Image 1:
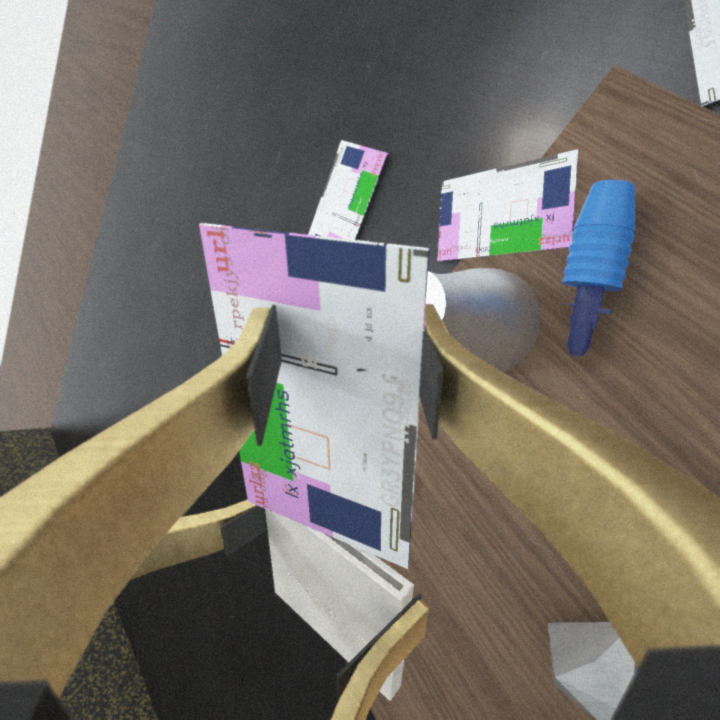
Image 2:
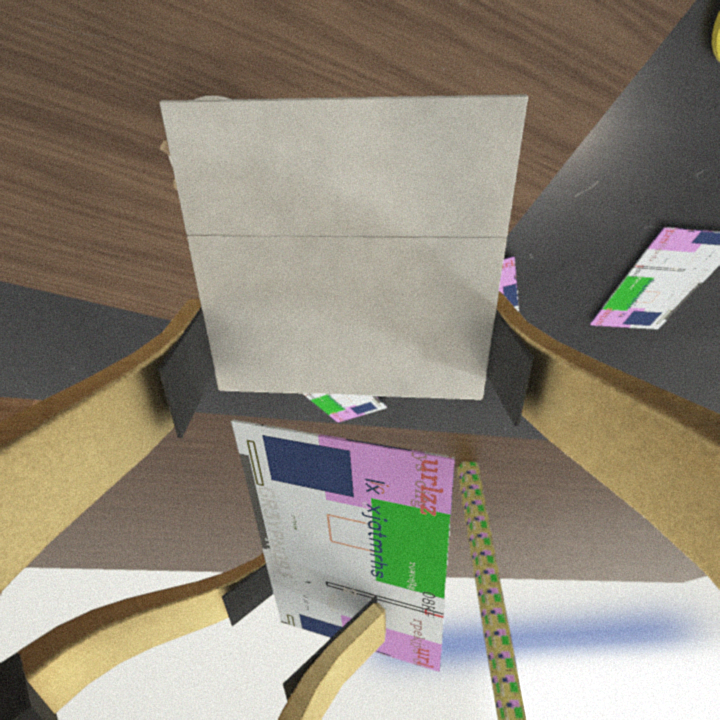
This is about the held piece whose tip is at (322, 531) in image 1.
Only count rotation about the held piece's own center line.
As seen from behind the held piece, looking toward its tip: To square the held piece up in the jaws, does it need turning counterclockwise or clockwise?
Counterclockwise
